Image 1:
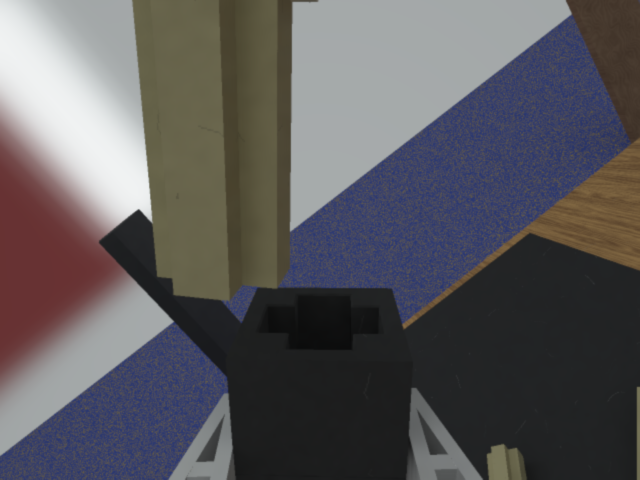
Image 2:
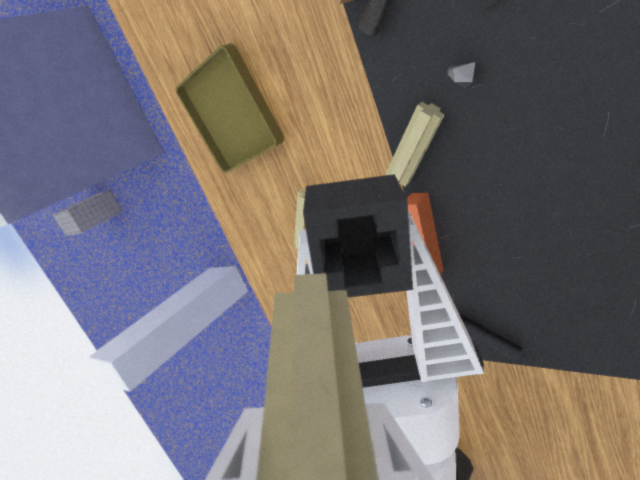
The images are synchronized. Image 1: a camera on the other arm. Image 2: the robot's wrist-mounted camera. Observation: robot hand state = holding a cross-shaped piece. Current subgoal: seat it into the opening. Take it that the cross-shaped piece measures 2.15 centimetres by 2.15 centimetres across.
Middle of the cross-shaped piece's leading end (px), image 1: (225, 272)
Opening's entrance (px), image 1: (321, 318)
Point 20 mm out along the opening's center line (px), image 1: (321, 224)
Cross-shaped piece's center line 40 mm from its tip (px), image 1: (216, 30)
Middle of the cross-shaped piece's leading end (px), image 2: (311, 304)
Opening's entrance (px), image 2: (360, 252)
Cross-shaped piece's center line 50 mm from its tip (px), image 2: (315, 441)
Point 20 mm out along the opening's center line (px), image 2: (365, 284)
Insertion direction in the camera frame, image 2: [0.01, -0.41, 0.91]
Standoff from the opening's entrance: 13.3 mm
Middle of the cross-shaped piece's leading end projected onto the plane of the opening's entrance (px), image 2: (312, 282)
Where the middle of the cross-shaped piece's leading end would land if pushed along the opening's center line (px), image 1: (230, 338)
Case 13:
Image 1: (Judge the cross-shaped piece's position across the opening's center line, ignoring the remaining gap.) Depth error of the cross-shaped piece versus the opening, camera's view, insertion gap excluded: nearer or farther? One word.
nearer
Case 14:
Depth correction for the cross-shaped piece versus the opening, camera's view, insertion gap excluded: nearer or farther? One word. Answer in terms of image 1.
farther
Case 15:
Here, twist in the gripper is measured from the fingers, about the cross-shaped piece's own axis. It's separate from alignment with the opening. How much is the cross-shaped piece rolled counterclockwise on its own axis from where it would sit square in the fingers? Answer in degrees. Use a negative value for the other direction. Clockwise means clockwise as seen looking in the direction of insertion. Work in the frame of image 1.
0
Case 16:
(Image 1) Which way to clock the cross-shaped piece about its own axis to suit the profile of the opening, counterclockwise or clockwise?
Counterclockwise
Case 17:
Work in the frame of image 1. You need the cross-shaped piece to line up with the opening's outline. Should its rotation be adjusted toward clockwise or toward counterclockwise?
It should be adjusted toward counterclockwise.
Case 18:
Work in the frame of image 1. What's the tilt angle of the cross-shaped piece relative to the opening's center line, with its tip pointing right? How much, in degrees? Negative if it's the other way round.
-2
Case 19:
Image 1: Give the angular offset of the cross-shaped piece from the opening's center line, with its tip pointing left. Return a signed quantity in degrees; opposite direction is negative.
2
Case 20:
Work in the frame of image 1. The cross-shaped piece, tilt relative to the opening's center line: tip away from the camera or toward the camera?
Away
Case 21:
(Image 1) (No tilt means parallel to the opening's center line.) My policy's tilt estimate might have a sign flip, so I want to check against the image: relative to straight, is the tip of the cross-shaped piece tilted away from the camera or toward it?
The tip is tilted away from the camera.
